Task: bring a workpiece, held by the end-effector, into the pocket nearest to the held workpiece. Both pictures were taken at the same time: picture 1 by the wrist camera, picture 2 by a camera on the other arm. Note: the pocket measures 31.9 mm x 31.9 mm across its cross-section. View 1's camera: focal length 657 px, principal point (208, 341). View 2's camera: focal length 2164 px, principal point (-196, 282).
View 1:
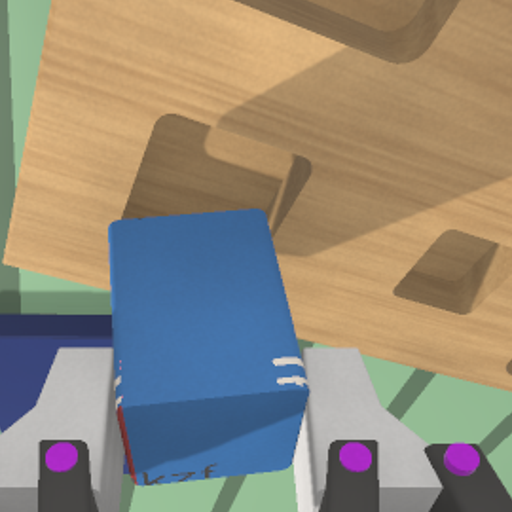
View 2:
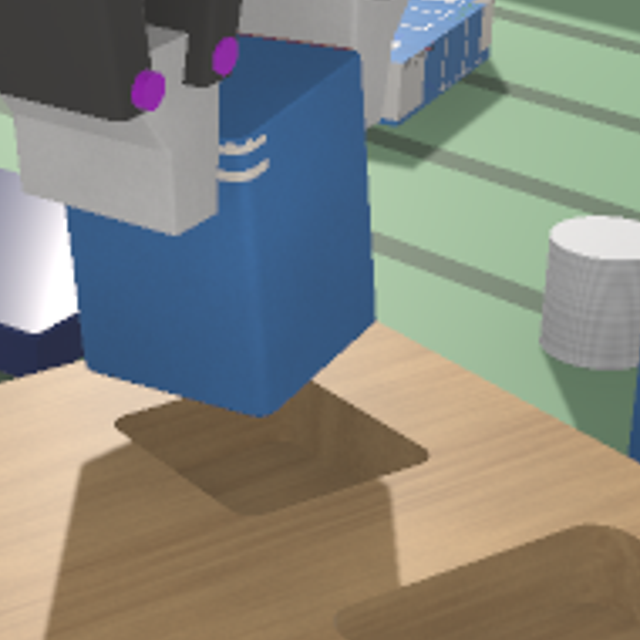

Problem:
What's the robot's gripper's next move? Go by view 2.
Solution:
Tilt the workpiece's rear end 6.3 deg to the right and 4.5 deg away from the viewer, pivoting on its leading end. Roll it 20.7 deg clockwise, as seen from its rear end. Move the workpiece 6 mm to the right and 9 mm toward the viewer. Then guide it straight in.
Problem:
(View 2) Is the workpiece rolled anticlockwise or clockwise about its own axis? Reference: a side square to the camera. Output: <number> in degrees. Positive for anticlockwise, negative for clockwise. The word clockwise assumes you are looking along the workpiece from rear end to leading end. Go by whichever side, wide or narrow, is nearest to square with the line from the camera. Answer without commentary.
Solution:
-35.2
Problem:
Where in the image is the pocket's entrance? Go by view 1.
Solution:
(211, 200)
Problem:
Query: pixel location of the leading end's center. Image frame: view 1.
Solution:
(189, 267)
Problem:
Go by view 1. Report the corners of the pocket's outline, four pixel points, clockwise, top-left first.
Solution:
(160, 108), (318, 162), (251, 272), (115, 234)
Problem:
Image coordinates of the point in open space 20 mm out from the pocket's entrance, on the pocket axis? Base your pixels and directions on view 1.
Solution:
(211, 270)
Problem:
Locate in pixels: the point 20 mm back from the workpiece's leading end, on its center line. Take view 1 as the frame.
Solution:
(200, 346)
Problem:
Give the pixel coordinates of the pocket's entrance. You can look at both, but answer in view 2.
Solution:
(268, 438)
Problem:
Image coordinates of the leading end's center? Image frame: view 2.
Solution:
(230, 344)
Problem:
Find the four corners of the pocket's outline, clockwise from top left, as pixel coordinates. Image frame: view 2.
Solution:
(104, 421), (289, 366), (440, 457), (245, 521)
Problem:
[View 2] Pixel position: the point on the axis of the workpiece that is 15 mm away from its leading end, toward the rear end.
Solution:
(221, 248)
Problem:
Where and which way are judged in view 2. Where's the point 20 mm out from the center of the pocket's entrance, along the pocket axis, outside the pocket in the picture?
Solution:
(274, 305)
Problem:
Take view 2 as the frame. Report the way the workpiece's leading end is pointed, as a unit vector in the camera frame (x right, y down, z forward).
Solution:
[0.17, 0.88, 0.45]
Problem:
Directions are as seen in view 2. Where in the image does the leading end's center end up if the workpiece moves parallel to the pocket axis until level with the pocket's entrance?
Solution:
(228, 407)
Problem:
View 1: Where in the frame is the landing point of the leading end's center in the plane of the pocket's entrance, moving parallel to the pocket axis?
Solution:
(190, 234)
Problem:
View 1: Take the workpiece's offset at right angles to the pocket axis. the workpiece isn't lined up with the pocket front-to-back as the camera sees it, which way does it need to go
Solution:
forward, toward the camera
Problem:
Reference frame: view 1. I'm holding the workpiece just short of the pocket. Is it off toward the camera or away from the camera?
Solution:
It's off away from the camera.
